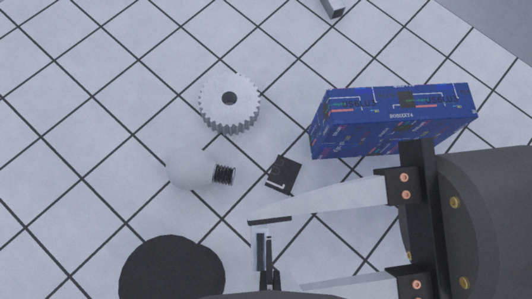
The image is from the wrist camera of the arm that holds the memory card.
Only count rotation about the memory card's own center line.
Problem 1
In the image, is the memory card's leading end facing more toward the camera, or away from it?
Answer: away
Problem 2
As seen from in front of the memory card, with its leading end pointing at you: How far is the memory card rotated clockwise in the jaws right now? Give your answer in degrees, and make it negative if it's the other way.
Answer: 1.7
